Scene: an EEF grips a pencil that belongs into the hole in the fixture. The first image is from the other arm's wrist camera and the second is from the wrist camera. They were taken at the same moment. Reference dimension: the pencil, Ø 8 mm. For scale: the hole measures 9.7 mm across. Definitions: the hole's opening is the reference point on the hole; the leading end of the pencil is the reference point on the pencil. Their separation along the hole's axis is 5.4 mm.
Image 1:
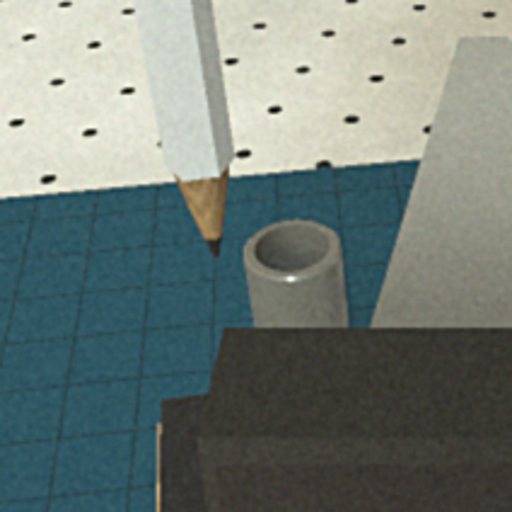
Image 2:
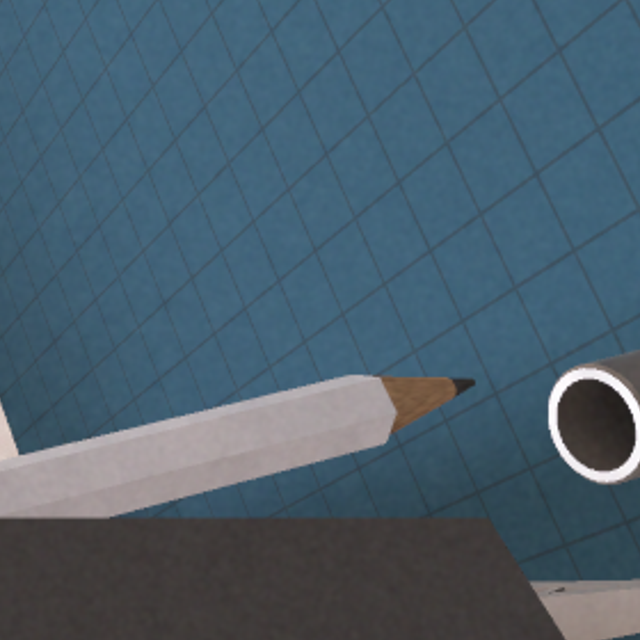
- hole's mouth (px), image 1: [292, 247]
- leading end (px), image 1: [216, 255]
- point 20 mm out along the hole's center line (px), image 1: [275, 114]
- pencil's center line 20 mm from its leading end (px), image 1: [192, 114]
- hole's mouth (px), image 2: [595, 425]
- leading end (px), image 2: [472, 382]
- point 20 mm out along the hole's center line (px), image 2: [440, 468]
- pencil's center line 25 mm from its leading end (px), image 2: [279, 431]
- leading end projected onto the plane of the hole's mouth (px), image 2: [511, 372]
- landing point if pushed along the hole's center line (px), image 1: [222, 290]
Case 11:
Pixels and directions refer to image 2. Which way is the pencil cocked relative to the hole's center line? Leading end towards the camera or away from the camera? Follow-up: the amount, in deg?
0°
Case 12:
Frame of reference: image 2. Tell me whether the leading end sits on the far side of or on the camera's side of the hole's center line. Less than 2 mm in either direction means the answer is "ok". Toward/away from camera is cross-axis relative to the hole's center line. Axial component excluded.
far side
